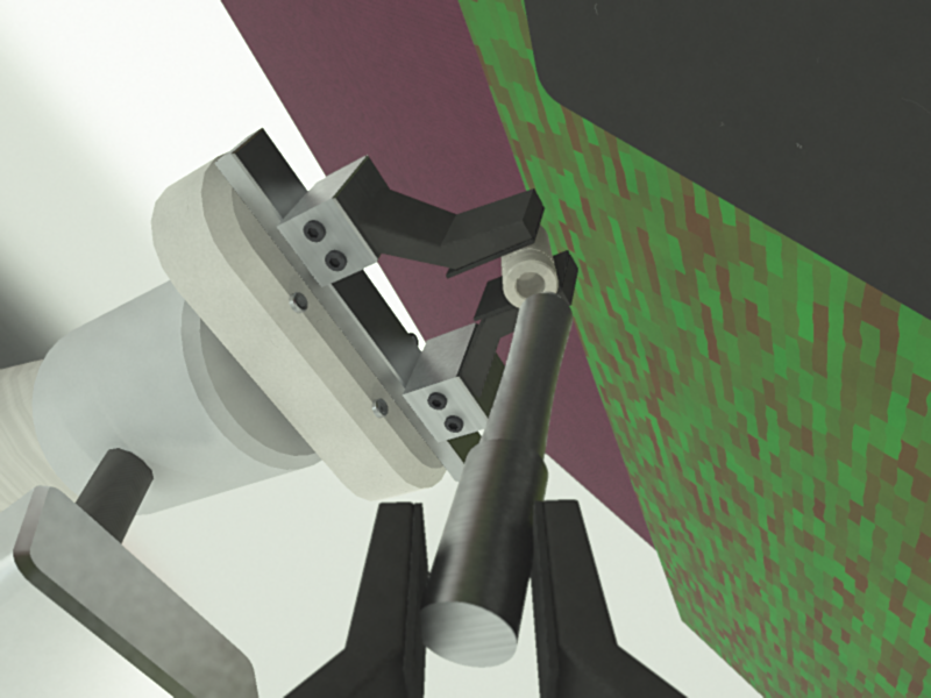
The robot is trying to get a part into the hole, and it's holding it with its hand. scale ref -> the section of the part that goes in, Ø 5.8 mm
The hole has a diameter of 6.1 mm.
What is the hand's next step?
Tilt the part's back end 13° right and 3° to the near side, pivoting on its leading end. Move the part 3 mm left. Then slide it straight in.

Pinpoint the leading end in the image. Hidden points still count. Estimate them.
(549, 303)

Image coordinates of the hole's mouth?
(530, 286)

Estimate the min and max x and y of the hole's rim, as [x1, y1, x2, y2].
[516, 272, 545, 299]

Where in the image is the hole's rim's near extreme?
(528, 273)

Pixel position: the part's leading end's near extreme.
(546, 290)

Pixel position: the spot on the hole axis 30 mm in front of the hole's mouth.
(541, 361)

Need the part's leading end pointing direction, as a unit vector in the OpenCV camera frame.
[0.22, -0.57, 0.79]

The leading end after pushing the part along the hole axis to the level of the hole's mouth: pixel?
(545, 285)
